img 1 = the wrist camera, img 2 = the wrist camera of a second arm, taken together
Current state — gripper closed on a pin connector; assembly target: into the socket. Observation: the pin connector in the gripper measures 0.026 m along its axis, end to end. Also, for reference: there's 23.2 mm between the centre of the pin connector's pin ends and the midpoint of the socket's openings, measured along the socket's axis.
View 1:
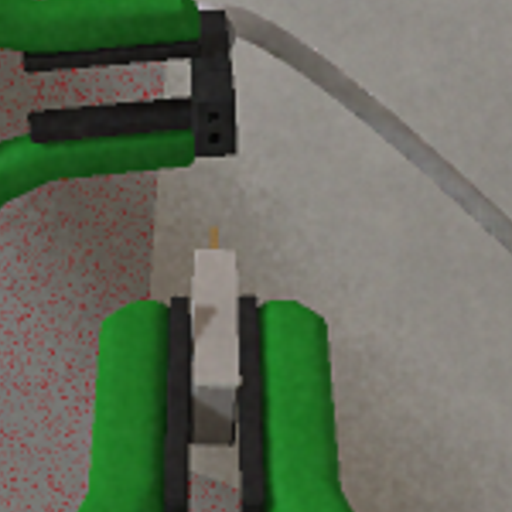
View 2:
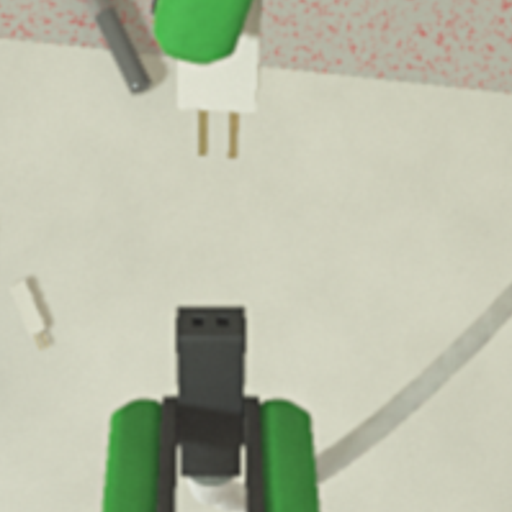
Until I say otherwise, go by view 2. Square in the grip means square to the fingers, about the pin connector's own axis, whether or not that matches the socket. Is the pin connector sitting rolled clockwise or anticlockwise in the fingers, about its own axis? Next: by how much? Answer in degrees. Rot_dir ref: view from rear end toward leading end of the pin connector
4° clockwise
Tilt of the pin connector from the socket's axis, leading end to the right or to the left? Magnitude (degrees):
0°
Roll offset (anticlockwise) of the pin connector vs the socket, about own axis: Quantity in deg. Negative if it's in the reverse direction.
-5
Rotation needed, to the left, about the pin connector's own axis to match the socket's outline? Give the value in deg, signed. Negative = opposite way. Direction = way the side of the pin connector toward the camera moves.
-5
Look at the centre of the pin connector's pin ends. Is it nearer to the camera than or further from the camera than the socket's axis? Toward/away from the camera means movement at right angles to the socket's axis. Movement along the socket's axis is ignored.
Nearer
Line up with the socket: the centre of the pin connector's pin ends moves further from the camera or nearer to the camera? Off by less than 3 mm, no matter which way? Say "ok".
ok
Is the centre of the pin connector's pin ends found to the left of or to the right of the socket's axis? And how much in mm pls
0.6 mm right
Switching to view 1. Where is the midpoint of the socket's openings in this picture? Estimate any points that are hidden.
(215, 128)
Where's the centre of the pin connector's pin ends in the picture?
(213, 242)
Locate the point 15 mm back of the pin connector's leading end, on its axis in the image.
(213, 333)
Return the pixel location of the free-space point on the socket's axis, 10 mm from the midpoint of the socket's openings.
(218, 171)
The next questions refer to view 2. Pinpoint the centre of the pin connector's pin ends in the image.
(217, 154)
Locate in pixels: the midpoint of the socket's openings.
(210, 320)
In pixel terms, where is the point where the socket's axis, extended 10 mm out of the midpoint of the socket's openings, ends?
(210, 253)
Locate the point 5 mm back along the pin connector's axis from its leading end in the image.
(218, 109)
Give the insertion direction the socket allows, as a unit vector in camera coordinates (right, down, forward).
[0.00, 0.67, 0.74]
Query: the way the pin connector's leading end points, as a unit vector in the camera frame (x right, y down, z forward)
[-0.01, 0.65, 0.76]
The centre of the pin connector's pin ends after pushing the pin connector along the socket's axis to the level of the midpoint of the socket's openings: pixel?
(216, 328)
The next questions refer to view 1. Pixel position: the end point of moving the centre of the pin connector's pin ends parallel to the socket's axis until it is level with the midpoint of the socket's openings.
(206, 133)
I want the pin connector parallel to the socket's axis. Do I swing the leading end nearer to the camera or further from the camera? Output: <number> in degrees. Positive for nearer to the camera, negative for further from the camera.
0
